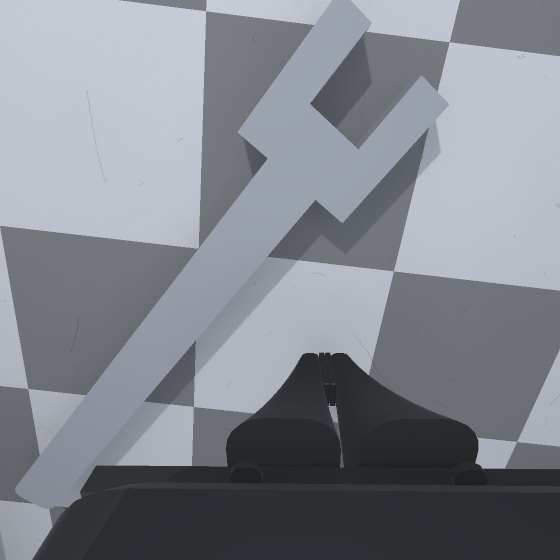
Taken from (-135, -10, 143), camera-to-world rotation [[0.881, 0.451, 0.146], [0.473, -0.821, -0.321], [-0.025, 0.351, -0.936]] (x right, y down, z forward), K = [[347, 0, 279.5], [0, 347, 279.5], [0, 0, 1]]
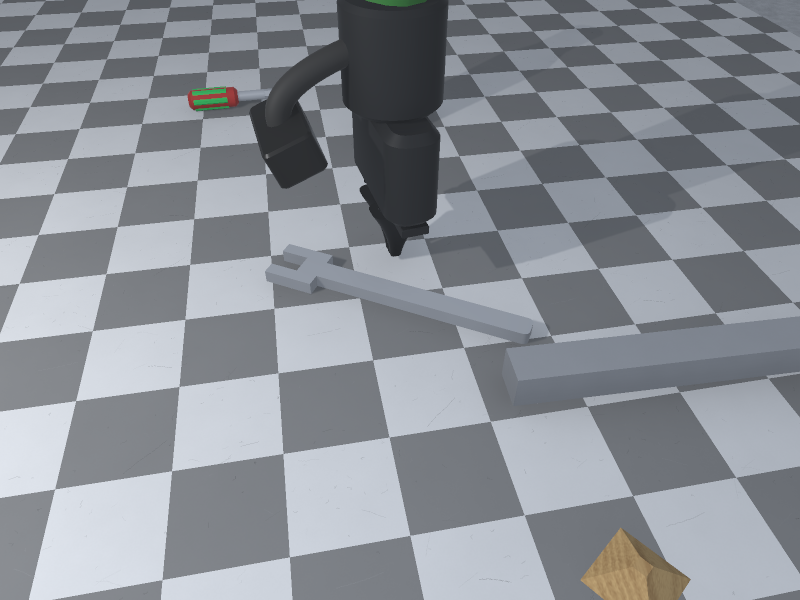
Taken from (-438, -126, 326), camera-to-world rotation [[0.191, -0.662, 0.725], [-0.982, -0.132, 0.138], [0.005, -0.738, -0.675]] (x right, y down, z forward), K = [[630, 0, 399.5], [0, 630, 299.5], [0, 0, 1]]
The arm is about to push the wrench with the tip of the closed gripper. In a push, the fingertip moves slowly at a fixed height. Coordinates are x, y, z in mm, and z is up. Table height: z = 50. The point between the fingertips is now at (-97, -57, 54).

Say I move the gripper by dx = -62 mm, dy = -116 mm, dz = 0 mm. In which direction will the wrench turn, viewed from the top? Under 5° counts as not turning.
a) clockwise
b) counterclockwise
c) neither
c
